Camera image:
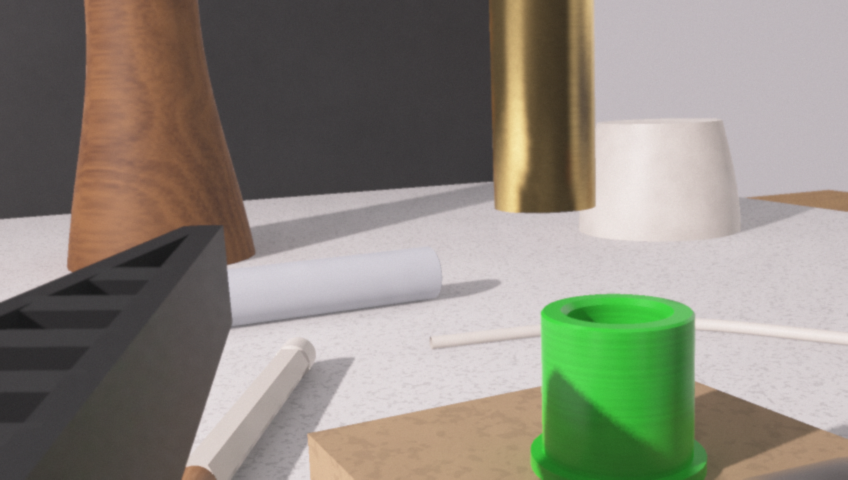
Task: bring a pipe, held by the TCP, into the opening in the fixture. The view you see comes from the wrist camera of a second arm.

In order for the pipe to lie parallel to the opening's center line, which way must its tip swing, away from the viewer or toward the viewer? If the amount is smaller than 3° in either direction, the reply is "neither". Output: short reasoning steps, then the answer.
If it were straight, the pipe would be seen about 83° from end-on
It's seen about 83° from end-on
Its back end leans 83 - 83 = 0°
=> neither
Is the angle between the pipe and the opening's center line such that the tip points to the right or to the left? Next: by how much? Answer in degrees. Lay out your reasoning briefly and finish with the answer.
Tip at (544, 206)
20 mm back along its center line: (542, 60)
If it were straight, that would be at (542, 60)
The difference has a component of 0.3 px to the left
At about 7.42 px/mm, that's 0.3 / 7.42 = 0.0 mm
Its back end leans asin(0.0 / 20) = 0° that way
=> 0°
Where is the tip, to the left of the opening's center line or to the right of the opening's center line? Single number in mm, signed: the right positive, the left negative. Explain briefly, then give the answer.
Tip at (544, 206), opening at (616, 309)
Gap along the axis ≈ 18.6 mm
Pushed straight in, it lands at (546, 335)
Its miss has a component of 69.9 px to the left
Scale that way ≈ 6.77 px/mm
Offset = 69.9 / 6.77 = 10.3 mm
=> -10.3
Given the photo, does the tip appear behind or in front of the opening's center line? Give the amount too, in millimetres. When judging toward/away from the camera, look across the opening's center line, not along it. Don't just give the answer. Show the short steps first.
Tip at (544, 206), opening at (616, 309)
Gap along the axis ≈ 18.6 mm
Pushed straight in, it lands at (546, 335)
Its miss has a component of 26.3 px toward the viewer
Scale that way ≈ 1.69 px/mm
Offset = 26.3 / 1.69 = 15.6 mm
=> In front, 15.6 mm
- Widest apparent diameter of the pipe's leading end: 101 px
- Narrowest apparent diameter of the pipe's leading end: 13 px
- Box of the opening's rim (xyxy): [566, 298, 667, 322]
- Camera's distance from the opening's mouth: 14.7 cm
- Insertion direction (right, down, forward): [0.04, 0.99, 0.16]
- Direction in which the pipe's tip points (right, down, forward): [0.04, 0.99, 0.16]
